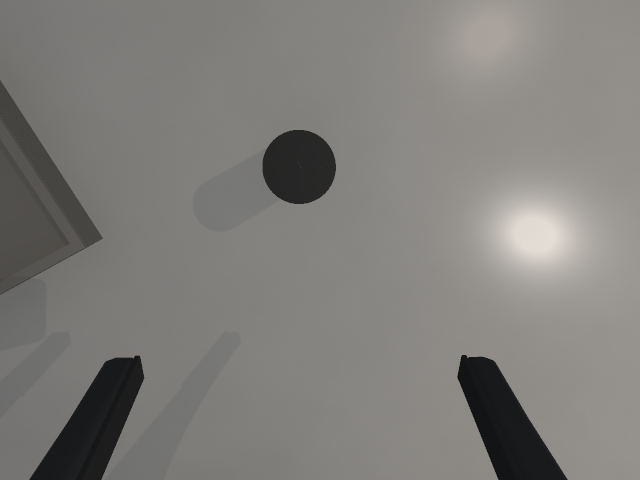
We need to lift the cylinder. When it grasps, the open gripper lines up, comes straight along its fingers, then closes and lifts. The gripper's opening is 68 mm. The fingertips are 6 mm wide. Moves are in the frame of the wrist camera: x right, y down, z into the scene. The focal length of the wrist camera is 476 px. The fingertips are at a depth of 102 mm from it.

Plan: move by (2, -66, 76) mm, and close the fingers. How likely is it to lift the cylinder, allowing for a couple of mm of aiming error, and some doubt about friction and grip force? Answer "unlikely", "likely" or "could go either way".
likely

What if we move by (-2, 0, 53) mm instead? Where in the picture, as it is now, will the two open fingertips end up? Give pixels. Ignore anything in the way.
(198, 323) and (407, 323)

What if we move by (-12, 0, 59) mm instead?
(173, 319) and (374, 319)
